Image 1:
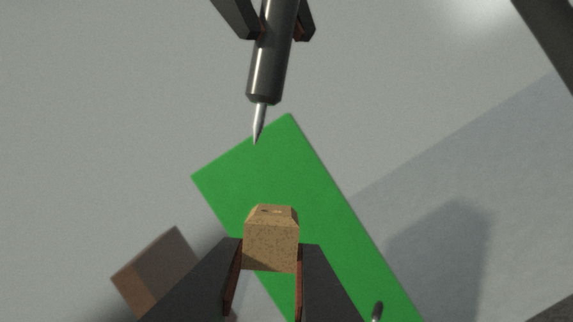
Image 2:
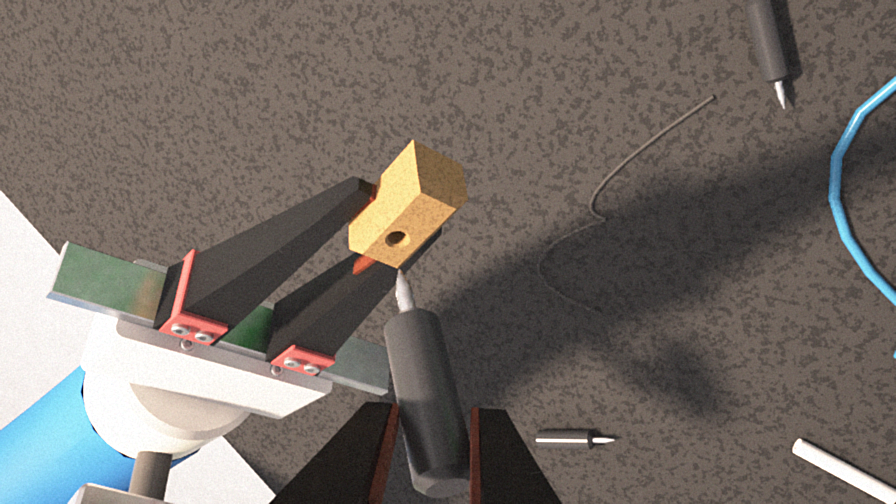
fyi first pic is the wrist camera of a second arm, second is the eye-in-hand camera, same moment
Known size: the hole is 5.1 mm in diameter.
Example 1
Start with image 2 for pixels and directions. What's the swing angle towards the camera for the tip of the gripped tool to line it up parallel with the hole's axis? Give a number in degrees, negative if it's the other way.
-2
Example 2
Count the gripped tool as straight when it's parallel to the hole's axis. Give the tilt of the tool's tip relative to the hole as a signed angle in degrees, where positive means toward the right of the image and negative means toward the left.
-6°
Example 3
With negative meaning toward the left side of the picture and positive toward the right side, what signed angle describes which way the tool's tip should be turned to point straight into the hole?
+6°
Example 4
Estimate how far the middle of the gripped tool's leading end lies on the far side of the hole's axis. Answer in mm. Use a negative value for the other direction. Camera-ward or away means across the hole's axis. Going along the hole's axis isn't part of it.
-11.8
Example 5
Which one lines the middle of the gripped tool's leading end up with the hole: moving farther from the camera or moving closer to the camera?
Farther
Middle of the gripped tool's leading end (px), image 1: [254, 144]
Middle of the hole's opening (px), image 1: [271, 211]
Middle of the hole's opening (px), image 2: [397, 239]
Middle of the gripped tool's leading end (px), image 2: [399, 270]
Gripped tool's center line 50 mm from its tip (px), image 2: [444, 473]
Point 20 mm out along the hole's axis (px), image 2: [402, 299]
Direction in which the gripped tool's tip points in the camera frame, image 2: [-0.21, -0.76, 0.62]
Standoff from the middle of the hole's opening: 20.4 mm
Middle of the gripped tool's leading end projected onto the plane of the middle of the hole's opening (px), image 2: [394, 207]
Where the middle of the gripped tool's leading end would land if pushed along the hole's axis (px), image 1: [250, 205]
